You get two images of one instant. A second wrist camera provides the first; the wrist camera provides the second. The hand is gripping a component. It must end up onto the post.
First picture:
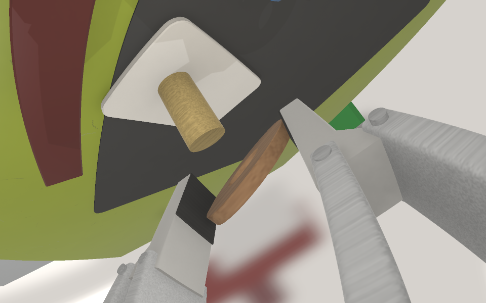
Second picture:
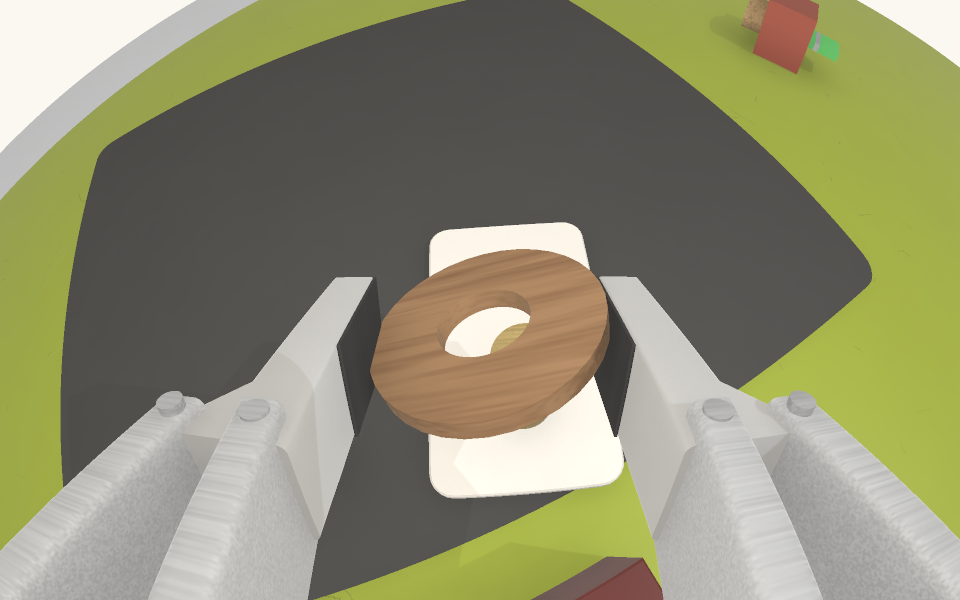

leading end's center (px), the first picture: (243, 167)
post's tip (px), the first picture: (207, 140)
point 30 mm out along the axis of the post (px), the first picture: (239, 191)
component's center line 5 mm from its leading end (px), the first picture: (252, 174)
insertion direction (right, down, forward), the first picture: [-0.54, -0.81, 0.23]
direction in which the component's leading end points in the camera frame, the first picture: [-0.79, -0.61, -0.06]
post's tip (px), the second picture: (527, 356)
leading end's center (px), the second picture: (489, 338)
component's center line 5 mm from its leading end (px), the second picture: (483, 322)
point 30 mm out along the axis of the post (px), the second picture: (532, 299)
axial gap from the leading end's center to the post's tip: 22.4 mm
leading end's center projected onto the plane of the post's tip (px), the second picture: (492, 375)
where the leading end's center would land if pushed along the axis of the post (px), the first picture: (216, 127)
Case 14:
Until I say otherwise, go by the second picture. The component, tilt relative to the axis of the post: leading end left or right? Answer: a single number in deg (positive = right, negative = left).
15
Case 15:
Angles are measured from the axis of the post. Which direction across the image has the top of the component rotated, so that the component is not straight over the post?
Left
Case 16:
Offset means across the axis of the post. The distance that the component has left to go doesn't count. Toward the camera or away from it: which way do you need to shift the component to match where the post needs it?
Away
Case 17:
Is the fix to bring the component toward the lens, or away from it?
Away from the lens, 5.7 mm.
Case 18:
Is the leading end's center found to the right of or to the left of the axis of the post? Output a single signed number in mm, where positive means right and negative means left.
-9.3
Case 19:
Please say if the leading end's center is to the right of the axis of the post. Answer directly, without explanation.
no
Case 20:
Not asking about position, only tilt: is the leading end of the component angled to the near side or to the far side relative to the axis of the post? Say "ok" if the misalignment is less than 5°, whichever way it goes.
near side
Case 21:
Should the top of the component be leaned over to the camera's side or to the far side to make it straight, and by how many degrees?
To the camera's side, 20 degrees.
